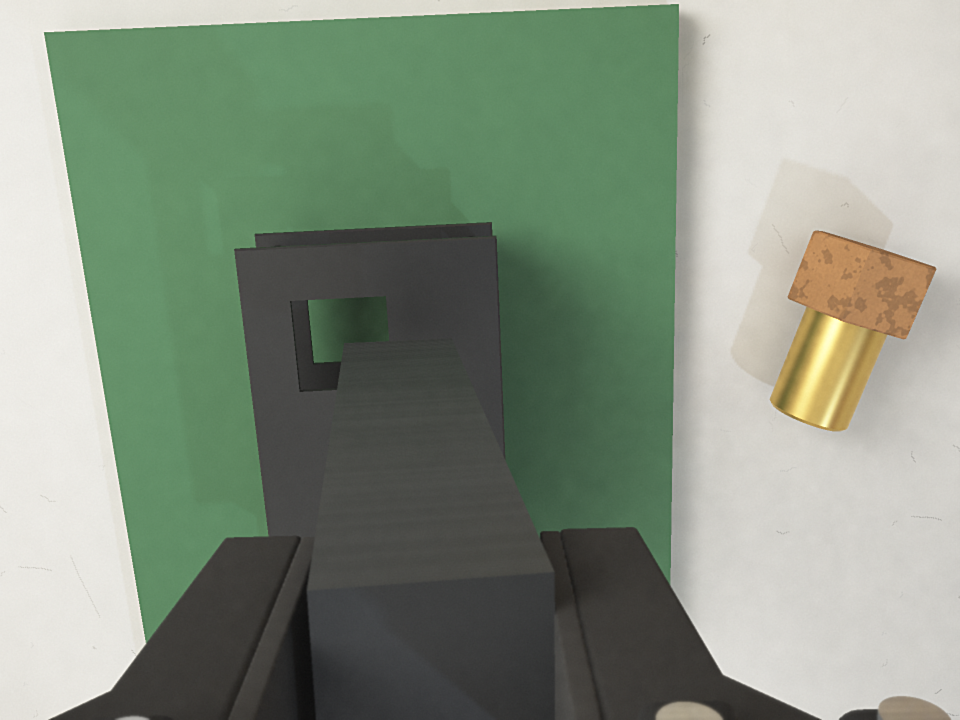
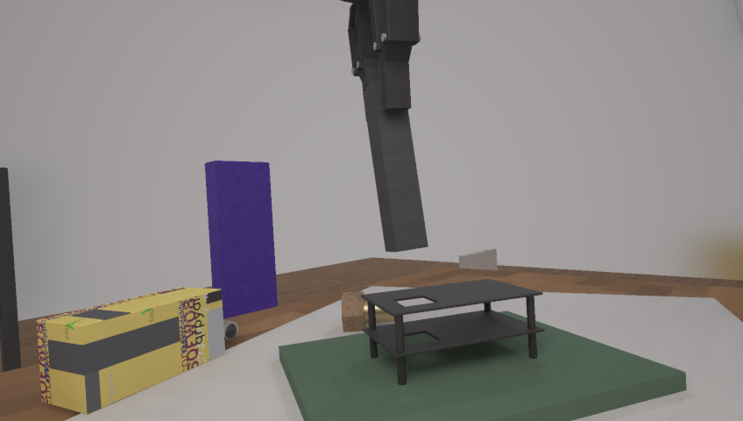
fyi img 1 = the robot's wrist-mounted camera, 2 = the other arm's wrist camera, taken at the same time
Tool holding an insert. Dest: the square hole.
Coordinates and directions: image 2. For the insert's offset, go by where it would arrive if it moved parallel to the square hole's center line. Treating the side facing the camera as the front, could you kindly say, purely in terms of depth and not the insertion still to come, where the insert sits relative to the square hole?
Behind it

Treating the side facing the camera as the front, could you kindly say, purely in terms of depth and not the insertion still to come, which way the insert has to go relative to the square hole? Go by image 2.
Toward the front

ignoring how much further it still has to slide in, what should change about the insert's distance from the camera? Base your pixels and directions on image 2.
make it closer

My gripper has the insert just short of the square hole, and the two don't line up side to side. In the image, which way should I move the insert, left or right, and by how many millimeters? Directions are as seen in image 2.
Right, 4 mm

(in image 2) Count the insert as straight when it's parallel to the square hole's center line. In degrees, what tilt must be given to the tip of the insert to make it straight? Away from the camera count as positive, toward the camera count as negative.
+3°

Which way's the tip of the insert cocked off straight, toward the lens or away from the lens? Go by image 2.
Toward

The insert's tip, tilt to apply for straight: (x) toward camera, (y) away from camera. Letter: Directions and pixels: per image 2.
y

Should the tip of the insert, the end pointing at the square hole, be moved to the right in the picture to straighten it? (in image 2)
No
